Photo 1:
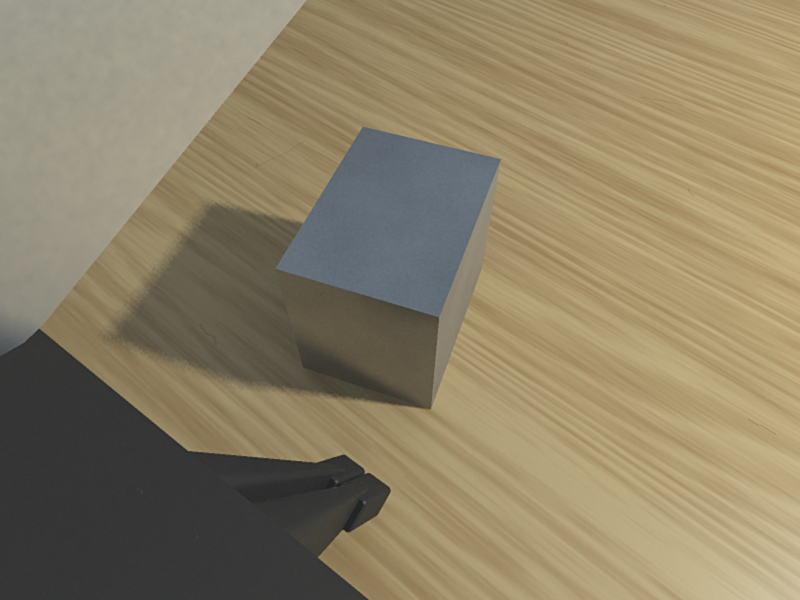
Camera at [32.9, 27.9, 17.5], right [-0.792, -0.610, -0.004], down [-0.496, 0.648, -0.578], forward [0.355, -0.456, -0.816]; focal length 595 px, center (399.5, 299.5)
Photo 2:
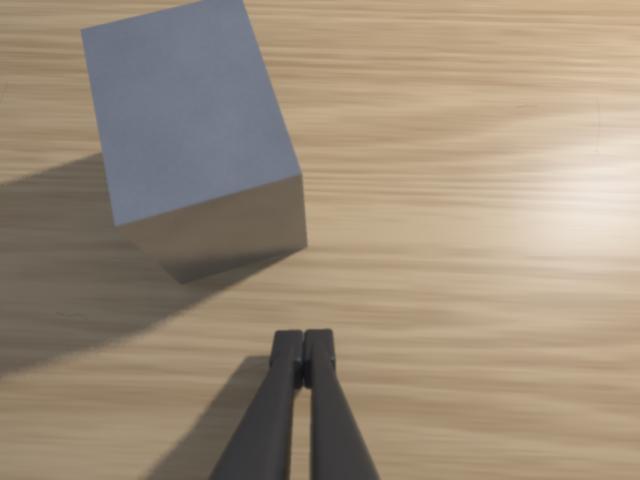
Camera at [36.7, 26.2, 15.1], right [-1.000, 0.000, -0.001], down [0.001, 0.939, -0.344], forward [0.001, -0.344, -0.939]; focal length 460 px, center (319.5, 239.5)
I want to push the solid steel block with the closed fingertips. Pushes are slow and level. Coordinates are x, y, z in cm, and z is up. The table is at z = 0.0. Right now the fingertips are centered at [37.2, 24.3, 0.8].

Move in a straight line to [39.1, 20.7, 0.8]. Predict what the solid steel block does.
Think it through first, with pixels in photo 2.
The push goes from [304, 343] to [248, 232].
In photo 2, it goes mostly up.
The center of mass is at [207, 151]. Projected to the push's height, it's at [220, 179].
The push's line passes through the center of mass.
Pushing up, through the center of mass, slides it with almost no turn.
Answer: It slides along with almost no turn.

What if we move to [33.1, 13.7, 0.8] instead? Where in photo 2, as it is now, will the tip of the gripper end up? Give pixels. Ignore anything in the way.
[412, 63]

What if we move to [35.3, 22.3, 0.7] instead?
[363, 279]
